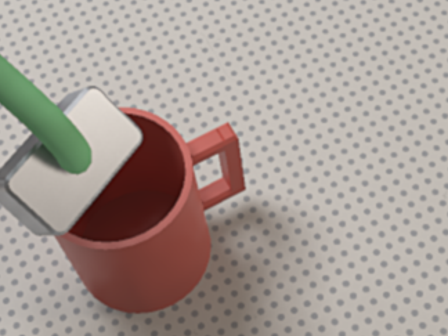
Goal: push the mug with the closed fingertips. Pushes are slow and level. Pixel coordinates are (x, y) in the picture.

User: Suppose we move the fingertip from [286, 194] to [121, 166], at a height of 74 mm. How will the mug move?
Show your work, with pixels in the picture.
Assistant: In the picture, it goes mostly left.
The center of mass is at [141, 215]. Projected to the push's height, it's at [130, 187].
The push's line passes above the center of mass.
Pushing left, above the center of mass, turns it counterclockwise.
Answer: It slides, and turns counterclockwise by about 30° (seen from above).
